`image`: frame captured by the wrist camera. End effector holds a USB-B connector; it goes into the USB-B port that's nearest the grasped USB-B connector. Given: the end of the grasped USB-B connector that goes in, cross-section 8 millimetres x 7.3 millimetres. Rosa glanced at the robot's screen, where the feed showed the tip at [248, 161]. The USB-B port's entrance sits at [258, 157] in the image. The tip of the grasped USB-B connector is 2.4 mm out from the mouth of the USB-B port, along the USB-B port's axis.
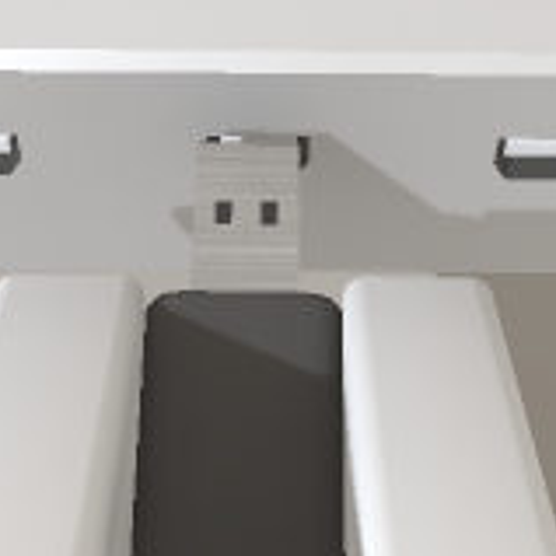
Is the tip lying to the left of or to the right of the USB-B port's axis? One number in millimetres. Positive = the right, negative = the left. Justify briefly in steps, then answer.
Tip at [248, 161], USB-B port at [258, 157]
Gap along the axis ≈ 2.4 mm
Pushed straight in, it lands at [248, 132]
Its miss has a component of 9.6 px to the left
Scale that way ≈ 12.23 px/mm
Offset = 9.6 / 12.23 = 0.8 mm
Answer: -0.8

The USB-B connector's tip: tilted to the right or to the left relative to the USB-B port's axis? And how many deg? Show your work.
Tip at [248, 161]
20 mm back along its center line: [241, 428]
If it were straight, that would be at [243, 428]
The difference has a component of 1.8 px to the left
At about 13.82 px/mm, that's 1.8 / 13.82 = 0.1 mm
Its back end leans asin(0.1 / 20) = 0° that way
Answer: 0°

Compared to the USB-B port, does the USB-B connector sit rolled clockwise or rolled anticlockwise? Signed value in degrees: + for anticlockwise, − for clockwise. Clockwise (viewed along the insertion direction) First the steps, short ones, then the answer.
Across its tip, its midline runs from [198, 160] to [298, 161]
Matched to the USB-B port, that would run from [198, 160] to [298, 161]
So it's rolled about 0°
Answer: 0

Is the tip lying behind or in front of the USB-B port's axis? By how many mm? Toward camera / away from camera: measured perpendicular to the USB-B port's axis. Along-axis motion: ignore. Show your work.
Tip at [248, 161], USB-B port at [258, 157]
Gap along the axis ≈ 2.4 mm
Pushed straight in, it lands at [248, 132]
Its miss has a component of 24.4 px toward the viewer
Scale that way ≈ 5.35 px/mm
Offset = 24.4 / 5.35 = 4.6 mm
Answer: 4.6 mm in front

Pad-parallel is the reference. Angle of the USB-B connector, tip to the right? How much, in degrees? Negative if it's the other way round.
0

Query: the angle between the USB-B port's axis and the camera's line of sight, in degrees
66
